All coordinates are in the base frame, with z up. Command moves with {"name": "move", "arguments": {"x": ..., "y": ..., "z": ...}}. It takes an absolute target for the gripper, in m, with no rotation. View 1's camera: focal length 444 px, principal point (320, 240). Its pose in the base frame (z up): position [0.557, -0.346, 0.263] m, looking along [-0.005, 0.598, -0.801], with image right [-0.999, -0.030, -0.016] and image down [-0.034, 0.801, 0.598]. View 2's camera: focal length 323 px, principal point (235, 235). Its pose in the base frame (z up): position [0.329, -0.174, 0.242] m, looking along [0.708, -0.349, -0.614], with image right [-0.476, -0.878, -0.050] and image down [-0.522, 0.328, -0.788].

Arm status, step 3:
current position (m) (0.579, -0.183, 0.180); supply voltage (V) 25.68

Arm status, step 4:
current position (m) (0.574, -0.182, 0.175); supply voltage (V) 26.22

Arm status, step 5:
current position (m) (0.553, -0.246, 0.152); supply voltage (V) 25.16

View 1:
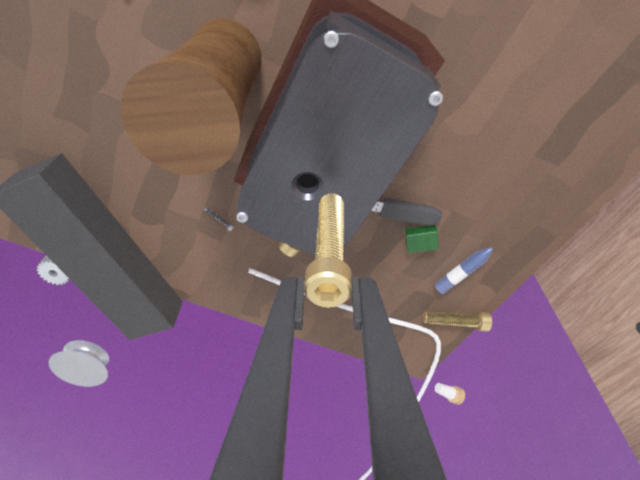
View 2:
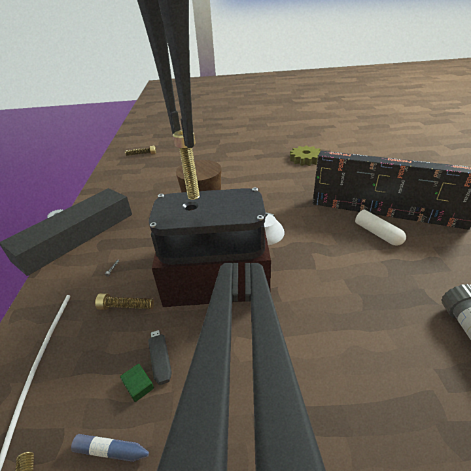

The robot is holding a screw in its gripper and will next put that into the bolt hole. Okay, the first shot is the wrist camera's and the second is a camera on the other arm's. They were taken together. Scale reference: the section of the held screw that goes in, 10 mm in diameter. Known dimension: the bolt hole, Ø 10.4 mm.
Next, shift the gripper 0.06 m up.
{"name": "move", "arguments": {"x": 0.553, "y": -0.246, "z": 0.212}}
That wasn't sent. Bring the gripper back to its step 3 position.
{"name": "move", "arguments": {"x": 0.579, "y": -0.183, "z": 0.180}}
